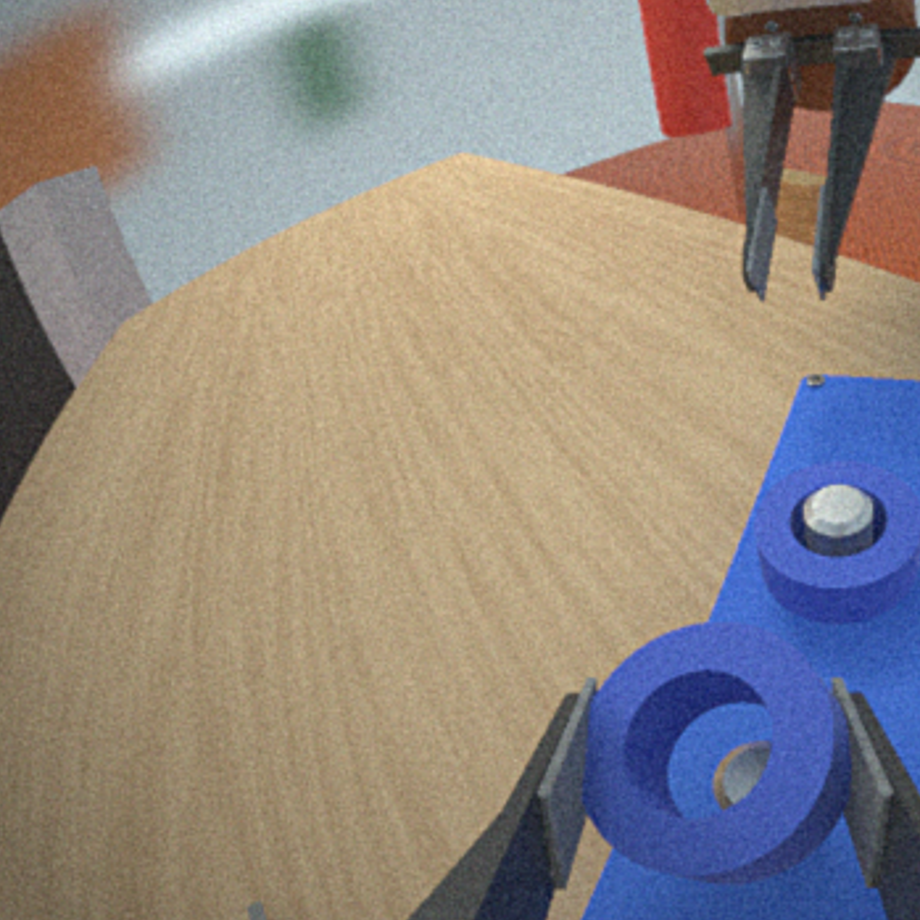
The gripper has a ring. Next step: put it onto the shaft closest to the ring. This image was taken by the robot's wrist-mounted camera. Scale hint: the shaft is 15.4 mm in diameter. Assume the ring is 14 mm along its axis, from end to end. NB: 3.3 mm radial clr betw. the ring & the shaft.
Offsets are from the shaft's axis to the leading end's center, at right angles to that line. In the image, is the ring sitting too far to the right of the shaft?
No

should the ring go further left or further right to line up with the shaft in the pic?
further right

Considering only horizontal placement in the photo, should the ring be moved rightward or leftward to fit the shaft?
It should be moved rightward.

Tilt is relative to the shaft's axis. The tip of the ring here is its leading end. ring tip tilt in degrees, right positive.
14

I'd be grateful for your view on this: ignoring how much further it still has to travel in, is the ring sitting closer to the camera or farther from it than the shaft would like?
farther

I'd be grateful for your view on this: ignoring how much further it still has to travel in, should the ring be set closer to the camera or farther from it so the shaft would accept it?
closer

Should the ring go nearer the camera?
Yes
